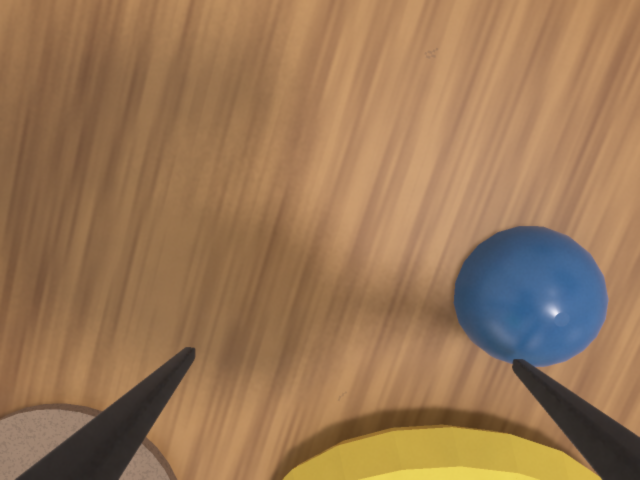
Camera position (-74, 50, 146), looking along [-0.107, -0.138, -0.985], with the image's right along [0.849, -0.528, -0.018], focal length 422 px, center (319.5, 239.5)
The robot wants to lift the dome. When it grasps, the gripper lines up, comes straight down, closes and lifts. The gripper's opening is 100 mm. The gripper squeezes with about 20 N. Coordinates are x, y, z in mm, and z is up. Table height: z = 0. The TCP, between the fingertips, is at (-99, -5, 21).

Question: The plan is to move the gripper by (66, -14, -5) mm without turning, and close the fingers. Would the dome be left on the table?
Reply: Yes

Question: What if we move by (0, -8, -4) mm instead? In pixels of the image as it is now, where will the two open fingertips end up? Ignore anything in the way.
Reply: (213, 367) and (518, 378)

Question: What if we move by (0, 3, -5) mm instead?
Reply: (195, 339) and (501, 350)

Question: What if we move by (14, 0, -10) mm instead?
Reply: (238, 319) and (536, 330)
